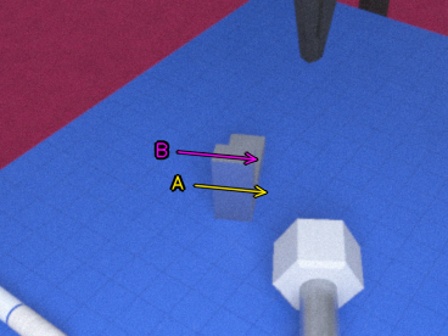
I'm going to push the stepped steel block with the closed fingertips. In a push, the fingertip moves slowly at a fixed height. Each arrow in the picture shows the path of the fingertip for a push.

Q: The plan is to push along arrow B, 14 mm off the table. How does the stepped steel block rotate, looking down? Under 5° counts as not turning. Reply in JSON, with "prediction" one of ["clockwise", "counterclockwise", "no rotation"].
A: {"prediction": "clockwise"}
